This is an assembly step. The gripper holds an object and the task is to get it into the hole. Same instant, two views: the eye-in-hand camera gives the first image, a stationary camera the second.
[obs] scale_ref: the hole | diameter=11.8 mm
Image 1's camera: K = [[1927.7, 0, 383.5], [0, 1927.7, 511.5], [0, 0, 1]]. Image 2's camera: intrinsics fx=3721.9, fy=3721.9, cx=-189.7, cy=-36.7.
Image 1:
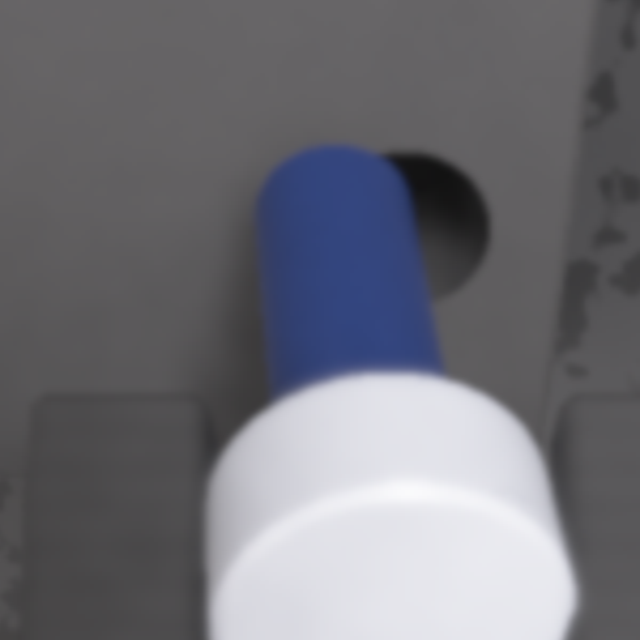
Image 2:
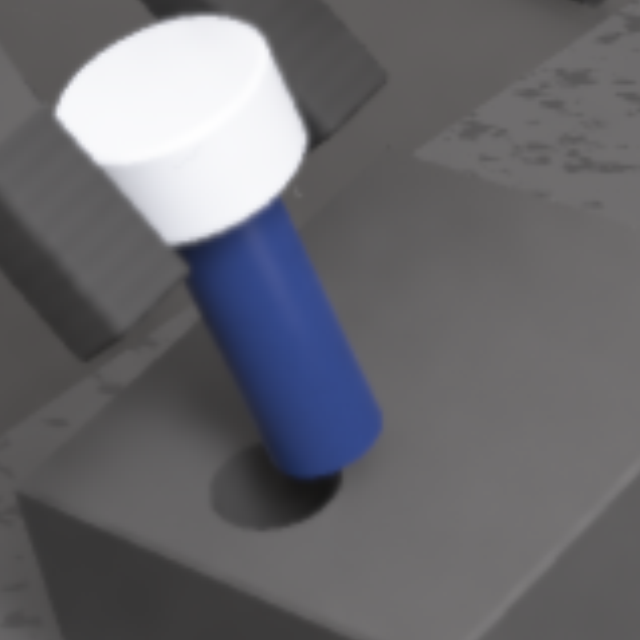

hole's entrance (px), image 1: (404, 231)
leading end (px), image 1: (332, 213)
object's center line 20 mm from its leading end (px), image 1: (360, 398)
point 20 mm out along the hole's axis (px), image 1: (413, 378)
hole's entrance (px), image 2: (275, 483)
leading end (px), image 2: (326, 434)
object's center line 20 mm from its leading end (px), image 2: (242, 261)
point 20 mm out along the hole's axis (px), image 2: (225, 305)
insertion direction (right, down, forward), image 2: [0.27, 0.82, 0.51]
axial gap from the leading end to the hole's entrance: 2.6 mm
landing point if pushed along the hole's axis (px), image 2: (332, 457)
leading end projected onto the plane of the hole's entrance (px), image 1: (332, 196)
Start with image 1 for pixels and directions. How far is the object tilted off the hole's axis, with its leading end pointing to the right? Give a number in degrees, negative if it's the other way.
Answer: -5
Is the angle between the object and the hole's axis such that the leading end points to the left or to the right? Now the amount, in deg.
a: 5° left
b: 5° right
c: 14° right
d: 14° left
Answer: a
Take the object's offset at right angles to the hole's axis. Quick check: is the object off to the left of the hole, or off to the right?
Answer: It's off to the left.
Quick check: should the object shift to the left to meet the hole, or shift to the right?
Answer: It should shift to the right.
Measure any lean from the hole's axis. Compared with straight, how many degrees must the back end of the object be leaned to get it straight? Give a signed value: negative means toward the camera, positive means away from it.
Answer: -7°
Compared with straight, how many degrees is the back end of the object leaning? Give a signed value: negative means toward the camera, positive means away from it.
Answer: +7°
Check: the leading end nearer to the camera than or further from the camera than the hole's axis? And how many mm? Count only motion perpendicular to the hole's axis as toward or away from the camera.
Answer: nearer, 2.7 mm
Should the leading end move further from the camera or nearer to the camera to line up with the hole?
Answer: further
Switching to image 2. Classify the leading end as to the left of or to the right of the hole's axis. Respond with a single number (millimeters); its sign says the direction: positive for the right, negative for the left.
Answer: 5.3
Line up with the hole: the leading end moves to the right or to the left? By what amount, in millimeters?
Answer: left, 5.3 mm
